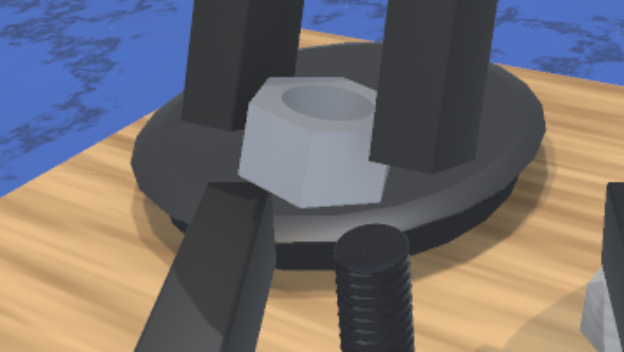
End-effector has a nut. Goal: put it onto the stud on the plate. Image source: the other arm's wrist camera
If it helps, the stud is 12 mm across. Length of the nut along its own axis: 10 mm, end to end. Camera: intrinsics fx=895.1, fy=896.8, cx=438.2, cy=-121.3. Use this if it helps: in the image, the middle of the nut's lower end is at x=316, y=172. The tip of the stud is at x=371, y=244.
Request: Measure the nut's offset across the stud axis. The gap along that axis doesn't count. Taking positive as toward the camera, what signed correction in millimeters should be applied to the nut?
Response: -9.8 mm
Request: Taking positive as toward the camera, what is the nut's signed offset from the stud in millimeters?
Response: +9.8 mm
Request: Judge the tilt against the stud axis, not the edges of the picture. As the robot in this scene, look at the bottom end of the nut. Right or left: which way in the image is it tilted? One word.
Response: left
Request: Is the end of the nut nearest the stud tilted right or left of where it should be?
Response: left
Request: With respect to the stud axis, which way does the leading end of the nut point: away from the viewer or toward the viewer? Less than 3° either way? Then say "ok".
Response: toward
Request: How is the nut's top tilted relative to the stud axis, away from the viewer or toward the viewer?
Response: away
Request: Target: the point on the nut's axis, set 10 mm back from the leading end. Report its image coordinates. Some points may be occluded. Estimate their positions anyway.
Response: x=327, y=103
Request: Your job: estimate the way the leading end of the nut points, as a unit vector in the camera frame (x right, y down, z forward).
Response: [-0.17, 0.98, 0.10]
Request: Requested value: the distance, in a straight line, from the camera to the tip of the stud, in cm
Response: 15.0 cm
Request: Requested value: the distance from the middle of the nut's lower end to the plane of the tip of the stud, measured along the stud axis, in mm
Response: 18.6 mm
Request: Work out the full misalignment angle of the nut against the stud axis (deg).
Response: 13°
